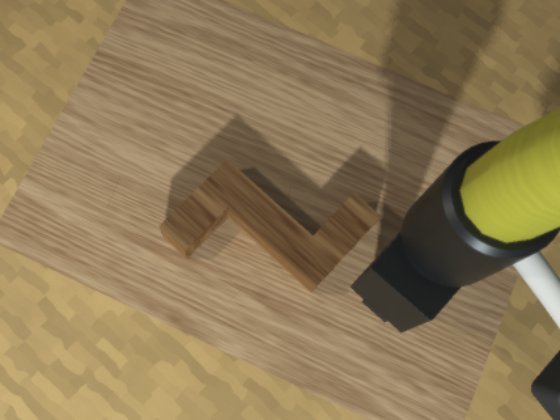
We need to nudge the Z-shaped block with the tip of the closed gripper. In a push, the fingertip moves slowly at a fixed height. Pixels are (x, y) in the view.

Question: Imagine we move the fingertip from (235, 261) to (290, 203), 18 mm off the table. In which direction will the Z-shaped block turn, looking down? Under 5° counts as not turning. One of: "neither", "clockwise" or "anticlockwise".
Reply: neither
